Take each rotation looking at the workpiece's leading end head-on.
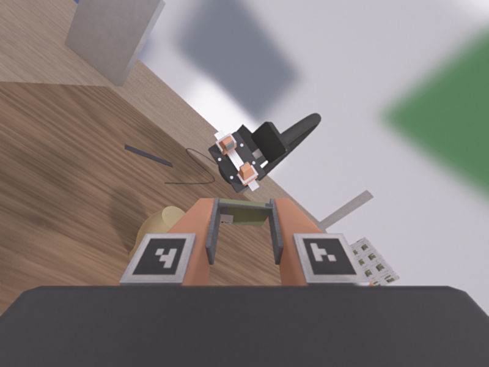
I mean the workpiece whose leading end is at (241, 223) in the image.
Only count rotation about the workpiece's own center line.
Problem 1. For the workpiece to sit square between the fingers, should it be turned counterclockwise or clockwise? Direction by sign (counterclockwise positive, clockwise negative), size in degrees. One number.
-4
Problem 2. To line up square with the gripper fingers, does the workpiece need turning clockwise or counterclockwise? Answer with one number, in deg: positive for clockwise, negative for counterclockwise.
4
